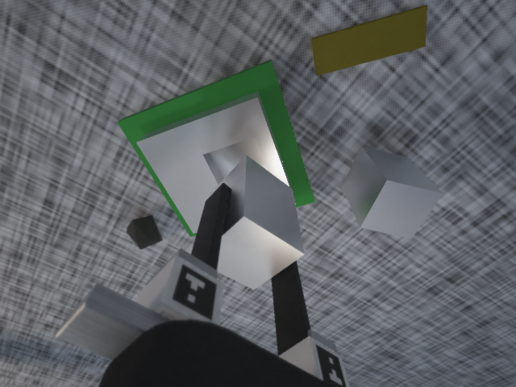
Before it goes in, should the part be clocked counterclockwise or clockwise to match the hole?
clockwise
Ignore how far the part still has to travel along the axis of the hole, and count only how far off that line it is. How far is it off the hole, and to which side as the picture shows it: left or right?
8.9 mm to the right
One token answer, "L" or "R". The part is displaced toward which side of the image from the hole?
R
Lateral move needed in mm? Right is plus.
-8.9 mm
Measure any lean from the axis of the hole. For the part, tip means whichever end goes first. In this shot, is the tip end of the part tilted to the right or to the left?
It's tilted to the left.
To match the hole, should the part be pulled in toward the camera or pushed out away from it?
Pulled in
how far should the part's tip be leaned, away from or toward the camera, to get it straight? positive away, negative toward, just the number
+4°
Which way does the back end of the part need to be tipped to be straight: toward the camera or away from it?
The back end needs to be tipped toward the camera.
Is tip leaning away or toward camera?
toward
